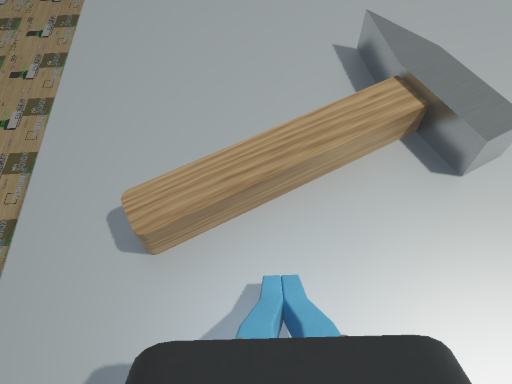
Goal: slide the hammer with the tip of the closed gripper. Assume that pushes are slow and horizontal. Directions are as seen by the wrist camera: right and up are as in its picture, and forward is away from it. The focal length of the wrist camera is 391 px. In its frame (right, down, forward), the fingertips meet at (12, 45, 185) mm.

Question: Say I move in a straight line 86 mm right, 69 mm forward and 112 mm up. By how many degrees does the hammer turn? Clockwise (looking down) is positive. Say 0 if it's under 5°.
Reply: 27

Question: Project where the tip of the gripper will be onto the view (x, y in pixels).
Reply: (405, 89)

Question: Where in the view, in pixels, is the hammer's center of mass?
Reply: (421, 99)

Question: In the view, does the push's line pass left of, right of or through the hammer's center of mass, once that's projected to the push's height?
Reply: Left of it
